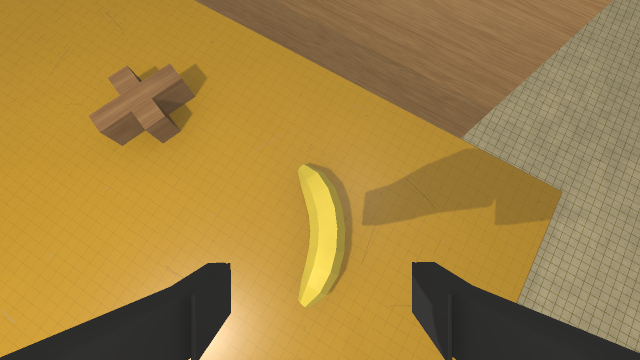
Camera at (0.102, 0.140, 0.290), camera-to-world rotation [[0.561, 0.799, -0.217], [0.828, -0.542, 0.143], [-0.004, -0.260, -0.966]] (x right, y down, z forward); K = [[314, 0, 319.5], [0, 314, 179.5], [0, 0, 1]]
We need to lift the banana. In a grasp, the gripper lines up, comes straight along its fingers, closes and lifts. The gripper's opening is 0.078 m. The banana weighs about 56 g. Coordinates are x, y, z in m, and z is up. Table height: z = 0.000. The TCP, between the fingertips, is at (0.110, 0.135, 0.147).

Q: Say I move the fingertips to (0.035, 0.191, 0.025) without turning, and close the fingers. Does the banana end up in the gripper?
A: No.

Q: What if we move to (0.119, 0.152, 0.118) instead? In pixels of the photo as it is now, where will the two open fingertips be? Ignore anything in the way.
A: (283, 278) and (432, 277)
